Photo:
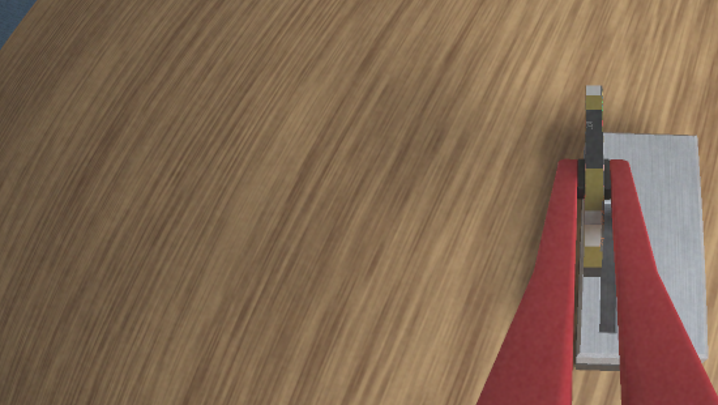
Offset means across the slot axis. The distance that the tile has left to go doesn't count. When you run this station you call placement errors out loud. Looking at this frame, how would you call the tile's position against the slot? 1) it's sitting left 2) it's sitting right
1
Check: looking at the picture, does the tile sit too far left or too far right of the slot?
Too far left
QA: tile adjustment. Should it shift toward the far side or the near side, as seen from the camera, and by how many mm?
Near side, 11 mm
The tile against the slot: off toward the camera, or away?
away
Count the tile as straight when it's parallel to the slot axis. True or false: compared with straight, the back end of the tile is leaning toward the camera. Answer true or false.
false
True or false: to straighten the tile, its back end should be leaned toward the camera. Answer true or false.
true
